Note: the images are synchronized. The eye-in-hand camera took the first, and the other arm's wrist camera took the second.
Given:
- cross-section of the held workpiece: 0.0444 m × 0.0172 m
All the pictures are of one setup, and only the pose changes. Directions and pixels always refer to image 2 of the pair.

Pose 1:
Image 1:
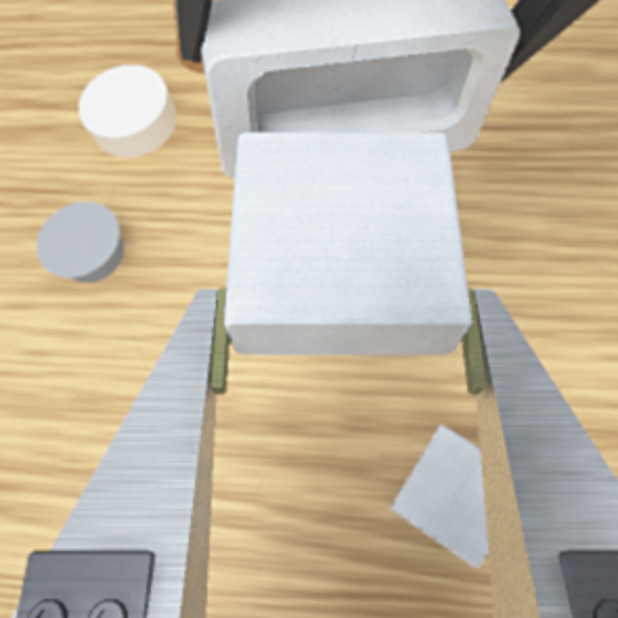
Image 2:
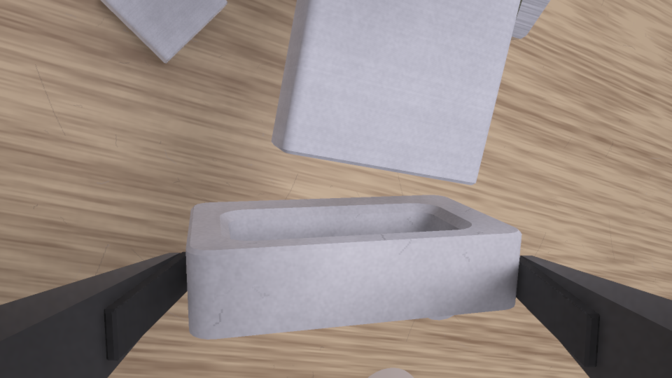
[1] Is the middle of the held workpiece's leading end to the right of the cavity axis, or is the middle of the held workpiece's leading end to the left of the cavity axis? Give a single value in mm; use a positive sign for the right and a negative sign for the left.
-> 5.9
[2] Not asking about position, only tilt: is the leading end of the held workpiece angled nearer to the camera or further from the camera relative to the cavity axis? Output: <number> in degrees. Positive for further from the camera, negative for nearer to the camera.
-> -3
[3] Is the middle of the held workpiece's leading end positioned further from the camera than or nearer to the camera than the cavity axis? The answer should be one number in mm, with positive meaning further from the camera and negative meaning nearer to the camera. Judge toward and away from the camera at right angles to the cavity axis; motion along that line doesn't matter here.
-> 5.7
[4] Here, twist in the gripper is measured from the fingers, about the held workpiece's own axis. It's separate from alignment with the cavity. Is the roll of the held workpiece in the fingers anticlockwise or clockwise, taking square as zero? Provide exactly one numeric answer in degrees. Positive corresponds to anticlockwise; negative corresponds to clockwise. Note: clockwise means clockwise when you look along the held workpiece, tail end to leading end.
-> 0

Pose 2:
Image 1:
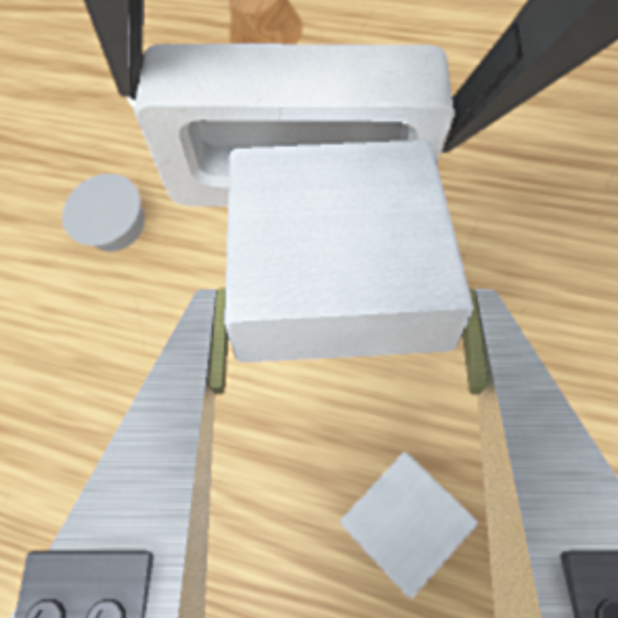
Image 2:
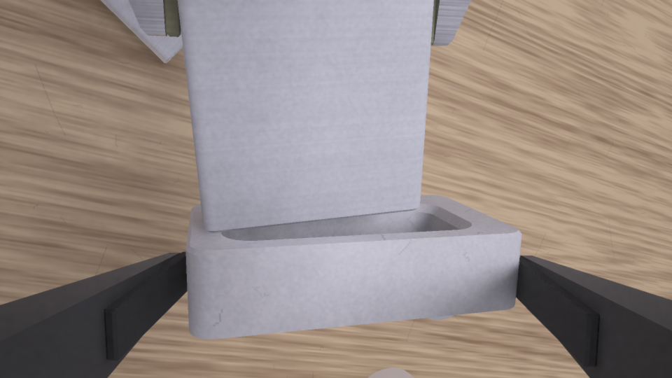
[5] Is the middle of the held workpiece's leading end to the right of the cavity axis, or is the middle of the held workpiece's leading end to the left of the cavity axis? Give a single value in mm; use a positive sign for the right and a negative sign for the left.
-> -7.3
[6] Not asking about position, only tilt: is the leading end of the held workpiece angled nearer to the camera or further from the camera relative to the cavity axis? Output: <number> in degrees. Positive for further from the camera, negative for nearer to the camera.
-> 11
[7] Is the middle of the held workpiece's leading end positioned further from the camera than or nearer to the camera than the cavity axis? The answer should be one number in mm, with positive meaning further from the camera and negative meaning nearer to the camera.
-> -0.4
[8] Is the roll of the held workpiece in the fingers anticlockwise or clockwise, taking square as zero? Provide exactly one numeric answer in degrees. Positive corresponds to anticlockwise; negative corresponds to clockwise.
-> 0
